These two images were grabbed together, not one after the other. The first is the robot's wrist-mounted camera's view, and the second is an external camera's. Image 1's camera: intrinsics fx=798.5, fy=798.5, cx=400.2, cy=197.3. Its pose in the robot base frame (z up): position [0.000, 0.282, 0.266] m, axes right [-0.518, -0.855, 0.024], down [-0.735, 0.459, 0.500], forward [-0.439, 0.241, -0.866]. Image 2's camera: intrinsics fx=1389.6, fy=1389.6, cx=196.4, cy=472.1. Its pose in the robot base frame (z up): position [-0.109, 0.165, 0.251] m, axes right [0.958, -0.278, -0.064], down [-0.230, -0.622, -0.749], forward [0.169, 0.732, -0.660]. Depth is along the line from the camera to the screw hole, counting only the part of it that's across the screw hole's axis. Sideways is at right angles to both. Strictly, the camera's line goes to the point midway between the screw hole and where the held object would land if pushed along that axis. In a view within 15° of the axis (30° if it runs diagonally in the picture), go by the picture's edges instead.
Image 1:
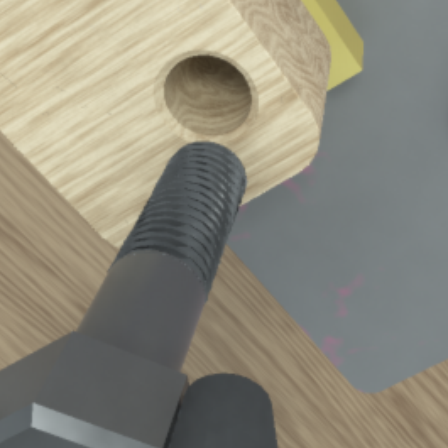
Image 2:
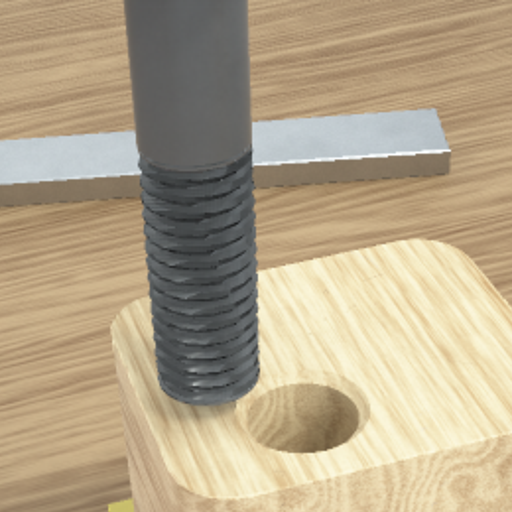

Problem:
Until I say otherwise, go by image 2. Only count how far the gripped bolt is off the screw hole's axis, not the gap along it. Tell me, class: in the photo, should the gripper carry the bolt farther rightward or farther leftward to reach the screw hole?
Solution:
It should carry it farther rightward.
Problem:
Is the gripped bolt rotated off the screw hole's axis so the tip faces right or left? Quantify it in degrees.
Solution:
0°
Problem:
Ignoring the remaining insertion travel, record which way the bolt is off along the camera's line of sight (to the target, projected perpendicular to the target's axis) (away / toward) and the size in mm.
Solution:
Away, 6 mm
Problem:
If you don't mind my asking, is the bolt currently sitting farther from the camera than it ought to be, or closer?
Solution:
farther
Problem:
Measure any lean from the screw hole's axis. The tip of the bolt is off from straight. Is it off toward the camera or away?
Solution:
toward
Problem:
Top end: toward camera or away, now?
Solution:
away
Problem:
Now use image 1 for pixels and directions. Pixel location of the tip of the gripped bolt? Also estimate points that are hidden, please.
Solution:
(208, 174)
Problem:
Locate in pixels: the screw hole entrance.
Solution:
(206, 99)
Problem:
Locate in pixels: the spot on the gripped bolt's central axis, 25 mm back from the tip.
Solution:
(184, 228)
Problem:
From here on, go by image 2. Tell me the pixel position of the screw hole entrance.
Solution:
(302, 409)
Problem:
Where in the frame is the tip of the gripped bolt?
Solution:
(208, 377)
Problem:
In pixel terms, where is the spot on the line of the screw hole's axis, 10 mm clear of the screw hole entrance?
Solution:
(302, 367)
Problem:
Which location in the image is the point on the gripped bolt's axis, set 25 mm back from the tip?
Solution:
(201, 263)
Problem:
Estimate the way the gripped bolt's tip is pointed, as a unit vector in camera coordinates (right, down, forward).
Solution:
[0.06, 0.77, 0.64]
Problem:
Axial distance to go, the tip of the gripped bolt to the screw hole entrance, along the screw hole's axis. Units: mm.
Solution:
4 mm
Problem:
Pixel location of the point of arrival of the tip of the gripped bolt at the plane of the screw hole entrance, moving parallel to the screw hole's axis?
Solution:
(210, 395)
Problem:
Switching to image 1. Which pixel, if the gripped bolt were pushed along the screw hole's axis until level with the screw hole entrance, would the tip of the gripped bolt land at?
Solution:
(211, 166)
